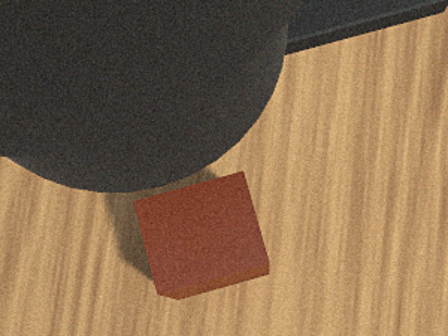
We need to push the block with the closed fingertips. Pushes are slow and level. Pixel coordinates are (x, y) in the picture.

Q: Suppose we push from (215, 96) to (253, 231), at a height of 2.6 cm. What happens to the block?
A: It slides, and turns clockwise by about 35° (seen from above).
